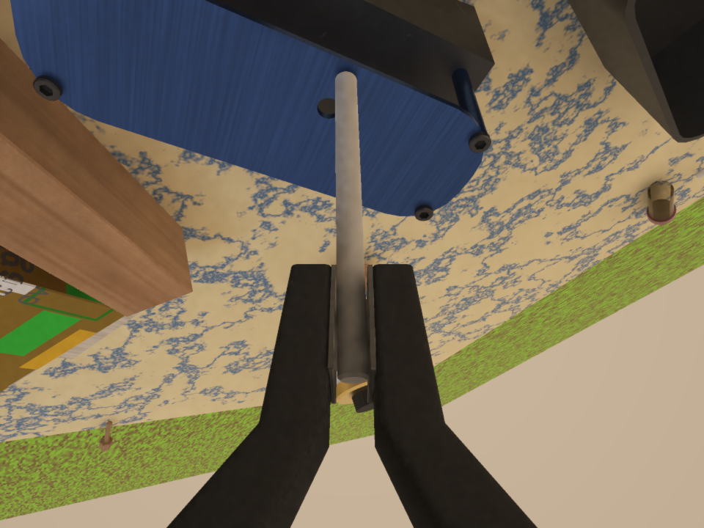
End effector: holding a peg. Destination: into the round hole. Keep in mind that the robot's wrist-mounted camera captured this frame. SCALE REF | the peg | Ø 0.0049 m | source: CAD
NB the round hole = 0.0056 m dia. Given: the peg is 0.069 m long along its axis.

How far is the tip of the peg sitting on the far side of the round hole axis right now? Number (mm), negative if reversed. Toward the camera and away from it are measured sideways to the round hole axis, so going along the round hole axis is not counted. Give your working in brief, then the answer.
Leading end at (345, 79), round hole at (328, 108)
Gap along the axis ≈ 0.5 mm
Pushed straight in, it lands at (345, 78)
Its miss has a component of 31.2 px nearer to the camera
Scale that way ≈ 3.92 px/mm
Offset = 31.2 / 3.92 = 8.0 mm
Final answer: -8.0
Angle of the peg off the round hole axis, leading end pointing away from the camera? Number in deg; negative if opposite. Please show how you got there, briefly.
If it were straight, the peg would be seen about 29° from end-on
It's seen about 38° from end-on
Its back end leans 38 - 29 = 9° further from the camera, so its leading end points nearer to the camera
Final answer: -9
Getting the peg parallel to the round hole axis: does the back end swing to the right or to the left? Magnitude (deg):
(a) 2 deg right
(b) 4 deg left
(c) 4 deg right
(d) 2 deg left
d
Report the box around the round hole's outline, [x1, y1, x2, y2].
[317, 98, 340, 118]
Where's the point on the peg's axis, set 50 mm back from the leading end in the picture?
(350, 272)
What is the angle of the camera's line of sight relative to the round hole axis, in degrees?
32 deg
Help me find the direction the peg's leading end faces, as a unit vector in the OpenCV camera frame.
[-0.02, -0.87, 0.49]
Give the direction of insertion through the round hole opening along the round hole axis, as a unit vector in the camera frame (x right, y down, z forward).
[0.00, -0.78, 0.62]
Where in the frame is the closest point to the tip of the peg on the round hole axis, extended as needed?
(328, 109)
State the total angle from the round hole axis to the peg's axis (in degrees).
10 deg
